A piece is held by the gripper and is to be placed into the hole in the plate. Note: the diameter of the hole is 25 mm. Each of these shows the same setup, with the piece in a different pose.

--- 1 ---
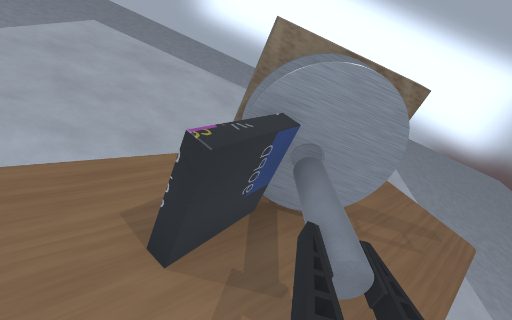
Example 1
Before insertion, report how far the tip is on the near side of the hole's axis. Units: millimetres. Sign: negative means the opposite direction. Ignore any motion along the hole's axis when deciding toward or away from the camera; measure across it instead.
-2.3
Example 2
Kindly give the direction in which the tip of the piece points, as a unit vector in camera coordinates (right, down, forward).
[0.00, -0.44, 0.90]

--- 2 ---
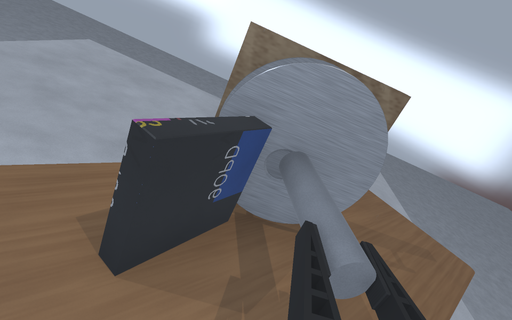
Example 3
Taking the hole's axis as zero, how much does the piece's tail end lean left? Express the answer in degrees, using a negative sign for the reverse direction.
-6
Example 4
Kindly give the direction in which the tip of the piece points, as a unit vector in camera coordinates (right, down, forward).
[-0.12, -0.48, 0.87]
